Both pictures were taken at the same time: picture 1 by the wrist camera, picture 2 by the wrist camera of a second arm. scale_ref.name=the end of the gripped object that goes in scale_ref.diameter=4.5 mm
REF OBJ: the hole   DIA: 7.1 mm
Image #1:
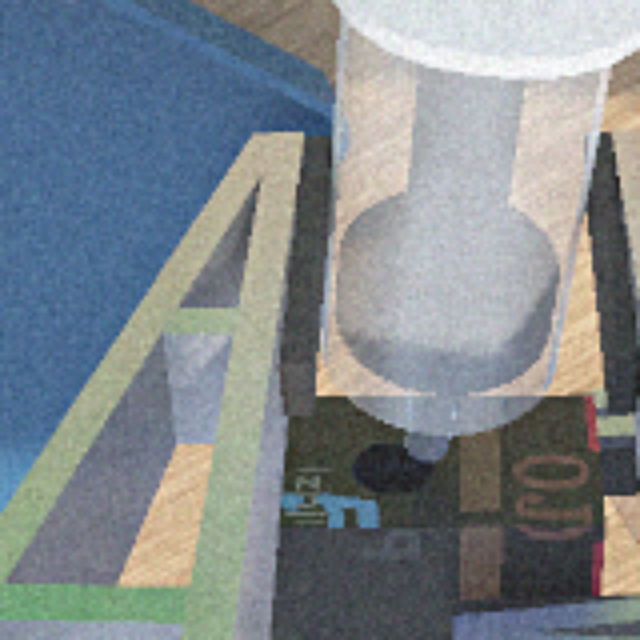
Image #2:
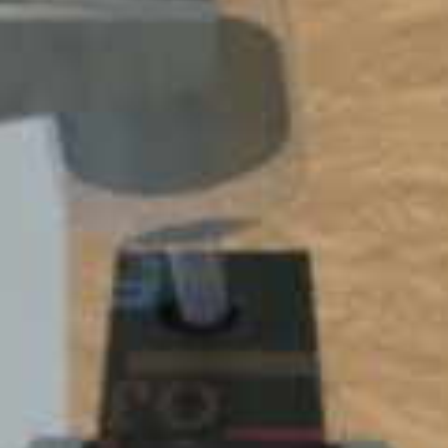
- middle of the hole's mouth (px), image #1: [392, 467]
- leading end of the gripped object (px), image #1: [426, 446]
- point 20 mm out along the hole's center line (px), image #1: [385, 287]
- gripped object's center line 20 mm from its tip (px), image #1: [446, 285]
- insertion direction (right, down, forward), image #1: [0.03, 0.83, 0.56]
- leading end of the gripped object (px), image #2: [204, 310]
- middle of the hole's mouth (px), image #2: [199, 313]
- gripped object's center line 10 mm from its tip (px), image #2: [187, 207]
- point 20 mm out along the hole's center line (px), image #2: [199, 92]
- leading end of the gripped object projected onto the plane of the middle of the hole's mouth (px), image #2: [204, 332]
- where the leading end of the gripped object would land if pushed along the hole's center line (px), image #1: [427, 464]
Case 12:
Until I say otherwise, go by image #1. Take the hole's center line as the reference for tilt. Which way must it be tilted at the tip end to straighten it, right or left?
right
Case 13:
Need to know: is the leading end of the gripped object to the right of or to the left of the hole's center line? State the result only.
right
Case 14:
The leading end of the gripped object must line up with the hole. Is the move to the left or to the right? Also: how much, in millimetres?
3 mm left
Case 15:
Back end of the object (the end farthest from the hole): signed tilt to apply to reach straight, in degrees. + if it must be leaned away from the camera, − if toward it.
8°
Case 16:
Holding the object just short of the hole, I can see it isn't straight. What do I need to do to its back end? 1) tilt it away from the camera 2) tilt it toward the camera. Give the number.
1
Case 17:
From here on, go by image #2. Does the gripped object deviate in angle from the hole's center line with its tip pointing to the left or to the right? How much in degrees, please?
8 degrees right
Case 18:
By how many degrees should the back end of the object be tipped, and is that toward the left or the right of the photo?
8°, toward the right.
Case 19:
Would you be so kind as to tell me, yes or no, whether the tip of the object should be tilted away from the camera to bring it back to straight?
No
